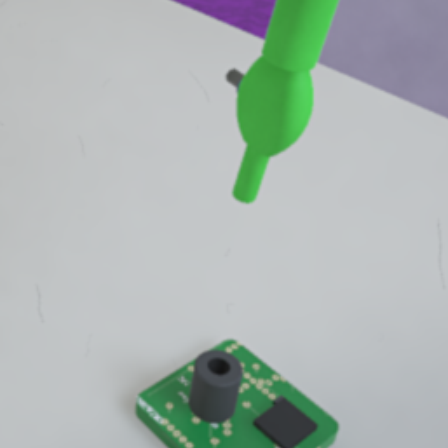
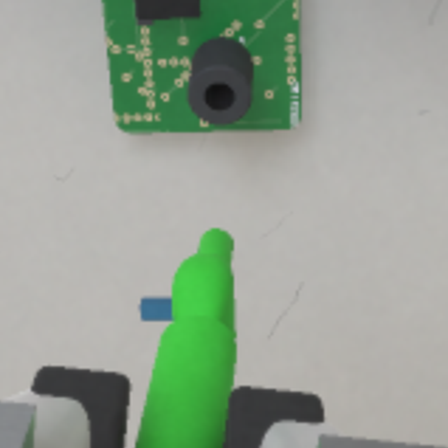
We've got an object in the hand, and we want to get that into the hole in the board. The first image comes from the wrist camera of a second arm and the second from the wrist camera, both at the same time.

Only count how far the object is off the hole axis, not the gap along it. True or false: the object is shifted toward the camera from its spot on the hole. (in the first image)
True

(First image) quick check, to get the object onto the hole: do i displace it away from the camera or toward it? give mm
away from the camera, 0.9 mm

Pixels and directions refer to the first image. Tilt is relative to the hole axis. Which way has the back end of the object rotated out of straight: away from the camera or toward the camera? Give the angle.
Toward the camera, 2.9°

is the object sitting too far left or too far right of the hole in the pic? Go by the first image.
too far left

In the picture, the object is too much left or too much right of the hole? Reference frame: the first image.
Too much left

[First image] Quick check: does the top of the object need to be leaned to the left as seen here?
Yes.
